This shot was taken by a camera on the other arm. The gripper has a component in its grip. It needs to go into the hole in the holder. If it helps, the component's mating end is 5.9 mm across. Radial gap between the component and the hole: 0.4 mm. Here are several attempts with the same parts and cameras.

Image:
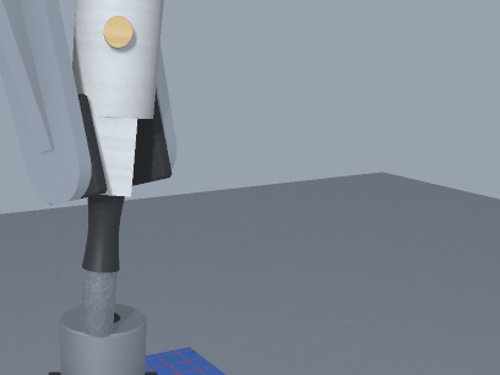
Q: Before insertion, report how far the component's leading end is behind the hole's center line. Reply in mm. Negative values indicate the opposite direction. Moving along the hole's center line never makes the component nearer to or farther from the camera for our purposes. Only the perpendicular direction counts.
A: -7.1
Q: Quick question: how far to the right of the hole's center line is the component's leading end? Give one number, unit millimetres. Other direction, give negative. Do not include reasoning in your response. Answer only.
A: -1.2
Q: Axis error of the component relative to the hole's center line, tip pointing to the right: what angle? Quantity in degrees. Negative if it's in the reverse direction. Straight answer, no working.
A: -4
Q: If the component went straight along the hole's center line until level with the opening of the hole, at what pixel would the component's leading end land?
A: (96, 332)

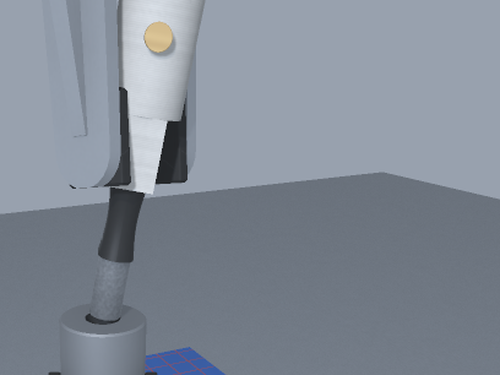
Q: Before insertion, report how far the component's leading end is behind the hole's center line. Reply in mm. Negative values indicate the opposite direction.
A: -0.1
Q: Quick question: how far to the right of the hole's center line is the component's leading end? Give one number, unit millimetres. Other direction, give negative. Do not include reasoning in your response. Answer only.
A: 0.3
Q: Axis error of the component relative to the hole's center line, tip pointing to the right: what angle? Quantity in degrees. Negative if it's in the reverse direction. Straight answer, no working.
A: -10
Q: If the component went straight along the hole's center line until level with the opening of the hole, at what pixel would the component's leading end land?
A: (104, 317)

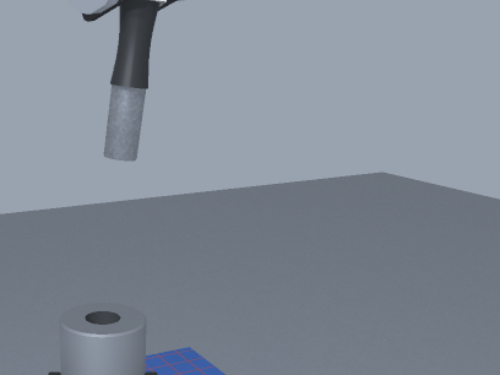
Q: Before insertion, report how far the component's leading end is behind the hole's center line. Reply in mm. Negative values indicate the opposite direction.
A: 3.7
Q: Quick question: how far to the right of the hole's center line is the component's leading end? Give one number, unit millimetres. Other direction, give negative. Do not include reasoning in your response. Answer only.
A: 3.1
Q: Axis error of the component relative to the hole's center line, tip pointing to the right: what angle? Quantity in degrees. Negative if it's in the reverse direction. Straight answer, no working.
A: -7
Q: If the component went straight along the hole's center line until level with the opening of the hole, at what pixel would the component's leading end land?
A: (118, 310)

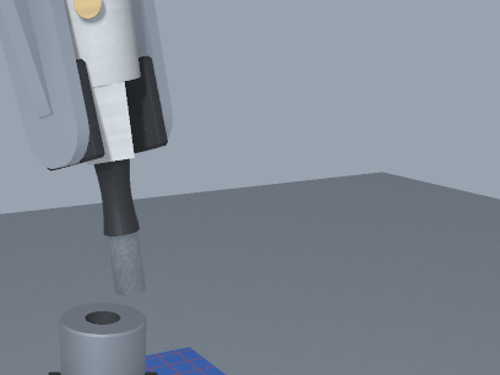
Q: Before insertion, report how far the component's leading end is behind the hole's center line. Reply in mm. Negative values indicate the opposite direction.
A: 1.0
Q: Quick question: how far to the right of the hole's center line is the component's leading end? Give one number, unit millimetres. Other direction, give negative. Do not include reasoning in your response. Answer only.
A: 5.2
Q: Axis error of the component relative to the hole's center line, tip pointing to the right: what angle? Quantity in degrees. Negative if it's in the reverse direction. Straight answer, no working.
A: 9
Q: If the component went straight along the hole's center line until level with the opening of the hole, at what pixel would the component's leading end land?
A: (130, 315)

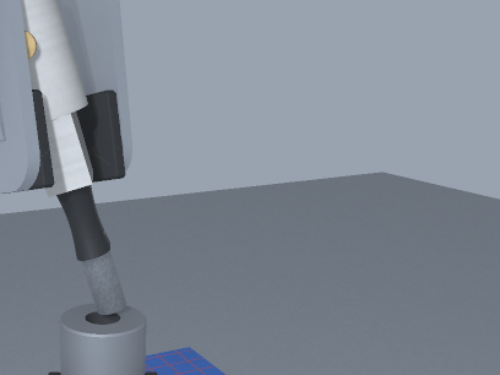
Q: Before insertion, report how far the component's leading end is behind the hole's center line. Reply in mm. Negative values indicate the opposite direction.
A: 2.5
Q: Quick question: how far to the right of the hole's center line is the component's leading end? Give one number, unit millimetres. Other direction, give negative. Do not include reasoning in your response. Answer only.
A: 1.8
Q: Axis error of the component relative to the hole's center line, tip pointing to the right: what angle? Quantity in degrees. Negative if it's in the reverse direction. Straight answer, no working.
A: 17
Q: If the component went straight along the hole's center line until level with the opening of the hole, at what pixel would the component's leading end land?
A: (112, 312)
